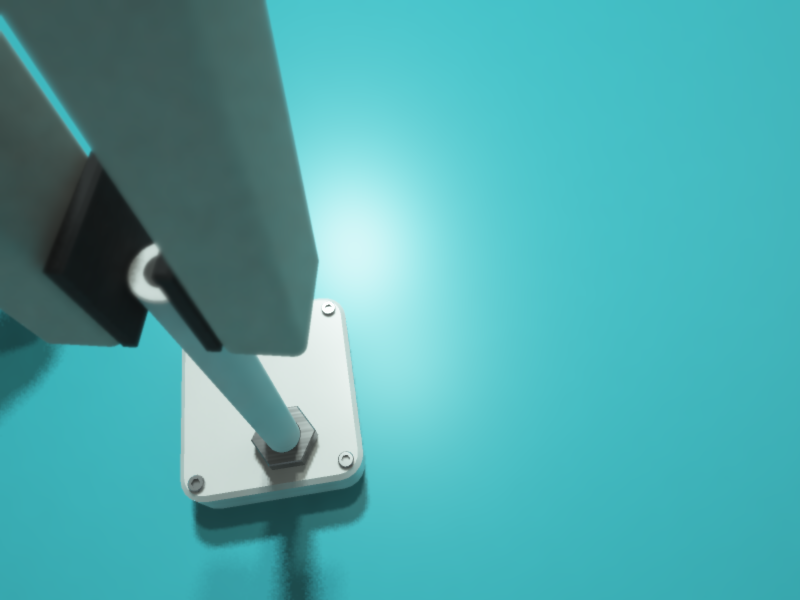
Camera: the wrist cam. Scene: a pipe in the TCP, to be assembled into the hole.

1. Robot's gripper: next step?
It's lined up and straight, so slide it straight in.
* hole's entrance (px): (283, 435)
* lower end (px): (283, 435)
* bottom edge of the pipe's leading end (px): (281, 452)
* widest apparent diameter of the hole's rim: 36 px
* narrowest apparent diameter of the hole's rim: 33 px
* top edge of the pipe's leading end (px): (284, 418)
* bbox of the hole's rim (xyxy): [265, 417, 300, 452]
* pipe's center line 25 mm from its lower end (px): (267, 413)
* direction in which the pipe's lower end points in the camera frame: [-0.02, 0.45, 0.89]
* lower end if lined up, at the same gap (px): (283, 434)
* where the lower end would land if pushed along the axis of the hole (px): (283, 435)
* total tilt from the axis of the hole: 0°
